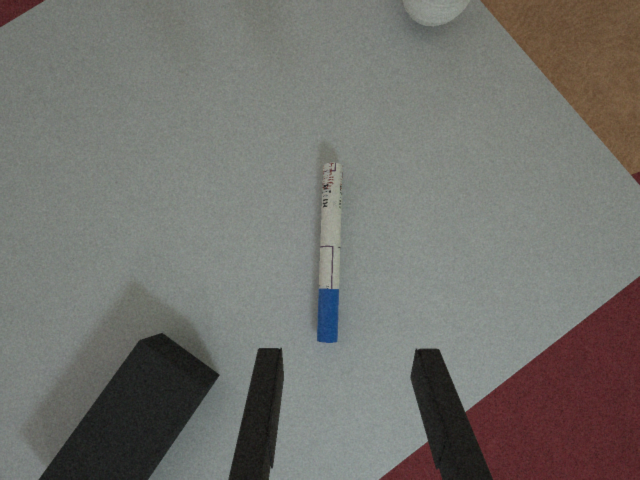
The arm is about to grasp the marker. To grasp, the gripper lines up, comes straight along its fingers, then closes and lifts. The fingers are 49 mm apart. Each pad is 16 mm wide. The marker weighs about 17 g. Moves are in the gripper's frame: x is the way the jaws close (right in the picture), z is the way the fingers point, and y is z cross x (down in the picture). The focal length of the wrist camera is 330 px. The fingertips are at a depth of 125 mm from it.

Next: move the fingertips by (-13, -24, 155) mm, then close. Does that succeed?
No
